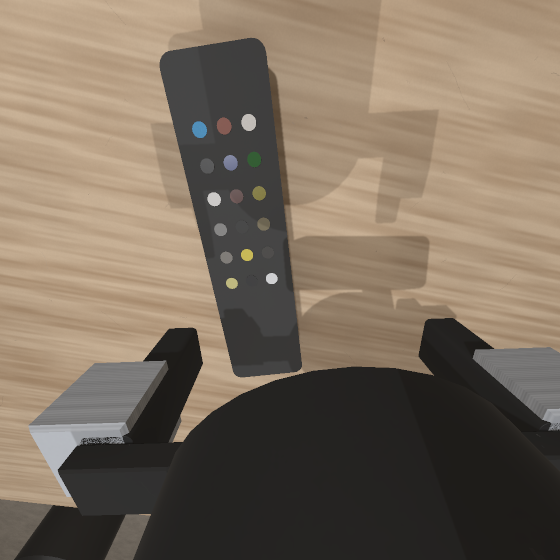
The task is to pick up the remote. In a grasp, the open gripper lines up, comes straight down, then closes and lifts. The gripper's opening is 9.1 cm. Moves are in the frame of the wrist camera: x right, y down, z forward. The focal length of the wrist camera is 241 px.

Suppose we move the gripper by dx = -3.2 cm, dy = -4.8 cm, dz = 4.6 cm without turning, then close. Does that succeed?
Yes

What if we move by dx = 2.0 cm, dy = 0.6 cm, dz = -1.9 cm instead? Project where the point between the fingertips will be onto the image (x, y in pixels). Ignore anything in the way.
[376, 378]

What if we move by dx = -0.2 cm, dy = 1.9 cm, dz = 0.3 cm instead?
[303, 386]

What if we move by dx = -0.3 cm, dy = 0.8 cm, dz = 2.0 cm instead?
[299, 349]

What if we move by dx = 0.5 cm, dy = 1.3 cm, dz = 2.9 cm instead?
[312, 353]

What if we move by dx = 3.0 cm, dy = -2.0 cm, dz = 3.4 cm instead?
[355, 290]

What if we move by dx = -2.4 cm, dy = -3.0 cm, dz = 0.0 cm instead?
[252, 269]

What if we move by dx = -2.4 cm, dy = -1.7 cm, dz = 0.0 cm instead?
[252, 302]
